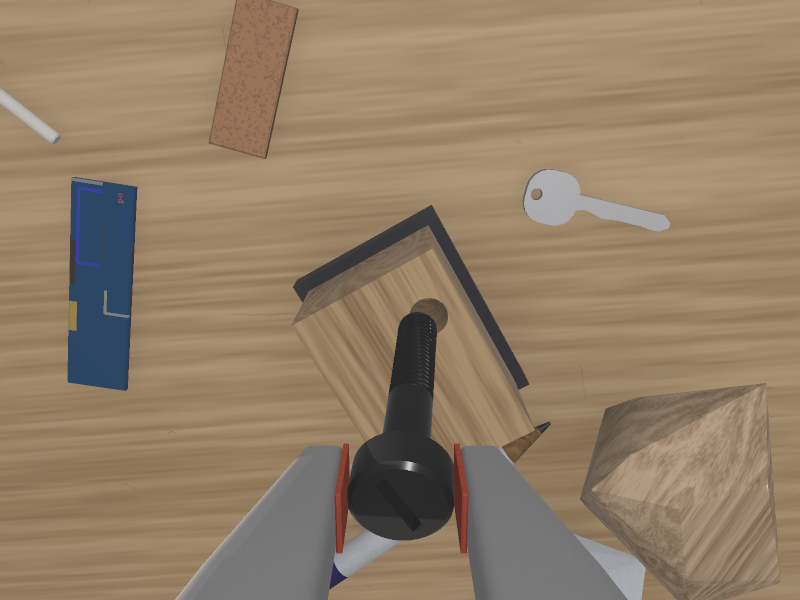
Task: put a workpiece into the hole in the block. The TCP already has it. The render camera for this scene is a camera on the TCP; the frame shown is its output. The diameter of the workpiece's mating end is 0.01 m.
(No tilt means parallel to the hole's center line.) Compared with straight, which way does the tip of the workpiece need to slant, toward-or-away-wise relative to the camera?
Away from the camera
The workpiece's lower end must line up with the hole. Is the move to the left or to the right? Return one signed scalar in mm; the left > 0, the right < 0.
-3.2
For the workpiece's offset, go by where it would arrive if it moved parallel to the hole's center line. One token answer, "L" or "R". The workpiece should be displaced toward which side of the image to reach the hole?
R
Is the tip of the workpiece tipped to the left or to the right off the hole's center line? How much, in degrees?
Right, 5°
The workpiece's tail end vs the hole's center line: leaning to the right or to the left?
Left
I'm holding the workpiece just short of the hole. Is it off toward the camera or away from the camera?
It's off toward the camera.
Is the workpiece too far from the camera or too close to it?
Too close to the camera, by 3.9 mm.
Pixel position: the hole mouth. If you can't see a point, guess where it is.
(428, 316)
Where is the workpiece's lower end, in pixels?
(417, 328)
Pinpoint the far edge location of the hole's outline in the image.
(430, 335)
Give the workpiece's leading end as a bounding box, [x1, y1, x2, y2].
[399, 311, 436, 343]
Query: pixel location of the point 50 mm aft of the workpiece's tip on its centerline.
(403, 463)
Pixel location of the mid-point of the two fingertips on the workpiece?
(401, 470)
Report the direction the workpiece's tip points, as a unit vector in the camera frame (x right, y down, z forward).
[0.07, -0.48, 0.88]
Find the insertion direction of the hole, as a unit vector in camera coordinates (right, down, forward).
[0.00, -0.28, 0.96]
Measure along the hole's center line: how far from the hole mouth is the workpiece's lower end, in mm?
20.8 mm
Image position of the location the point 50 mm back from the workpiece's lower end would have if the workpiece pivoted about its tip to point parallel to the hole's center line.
(424, 414)
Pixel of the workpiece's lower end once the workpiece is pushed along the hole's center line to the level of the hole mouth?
(416, 304)
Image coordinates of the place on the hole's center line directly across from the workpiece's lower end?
(431, 341)
